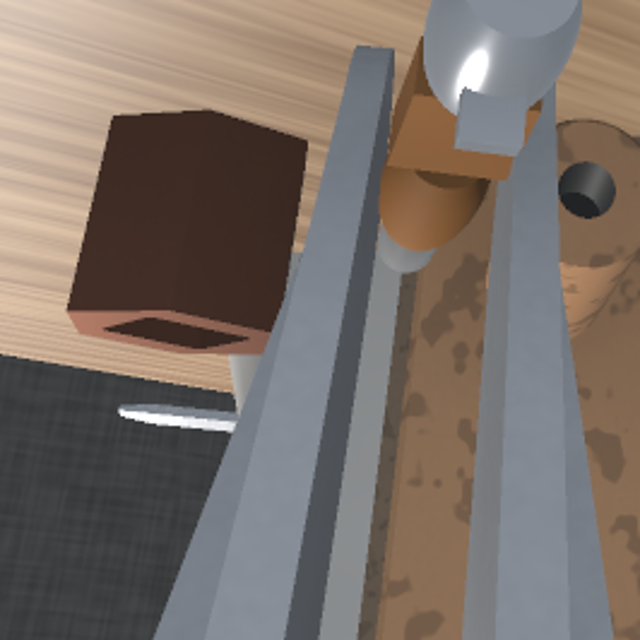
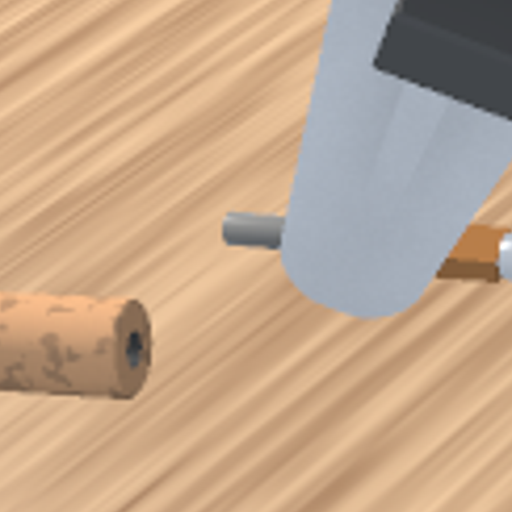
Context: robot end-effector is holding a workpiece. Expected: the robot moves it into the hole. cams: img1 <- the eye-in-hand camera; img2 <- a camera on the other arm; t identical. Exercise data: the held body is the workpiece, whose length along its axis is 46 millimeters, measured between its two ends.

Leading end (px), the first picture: (406, 244)
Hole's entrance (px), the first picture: (586, 189)
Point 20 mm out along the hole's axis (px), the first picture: (624, 104)
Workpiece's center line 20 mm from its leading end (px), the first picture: (442, 161)
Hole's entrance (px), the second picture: (134, 349)
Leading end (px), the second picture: (228, 227)
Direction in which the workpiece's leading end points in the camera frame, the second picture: [-0.92, -0.11, 0.37]
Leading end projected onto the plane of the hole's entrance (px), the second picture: (154, 225)
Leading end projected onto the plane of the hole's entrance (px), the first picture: (404, 276)

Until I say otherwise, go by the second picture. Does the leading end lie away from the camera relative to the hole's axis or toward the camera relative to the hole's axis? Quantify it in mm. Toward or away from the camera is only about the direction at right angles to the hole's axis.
Away, 4.6 mm

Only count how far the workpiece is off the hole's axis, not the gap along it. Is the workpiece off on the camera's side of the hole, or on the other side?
the other side

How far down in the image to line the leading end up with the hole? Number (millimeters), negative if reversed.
15.4

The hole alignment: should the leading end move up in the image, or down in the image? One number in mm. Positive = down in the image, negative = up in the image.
15.4

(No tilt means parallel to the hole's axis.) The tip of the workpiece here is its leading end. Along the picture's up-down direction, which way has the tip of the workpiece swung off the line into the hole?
Upward

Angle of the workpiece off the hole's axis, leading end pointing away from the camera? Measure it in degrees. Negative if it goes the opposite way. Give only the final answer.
4

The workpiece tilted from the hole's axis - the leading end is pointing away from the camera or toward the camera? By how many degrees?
Away, 4°

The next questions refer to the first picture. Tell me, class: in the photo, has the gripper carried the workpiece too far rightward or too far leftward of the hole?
It has carried it too far leftward.
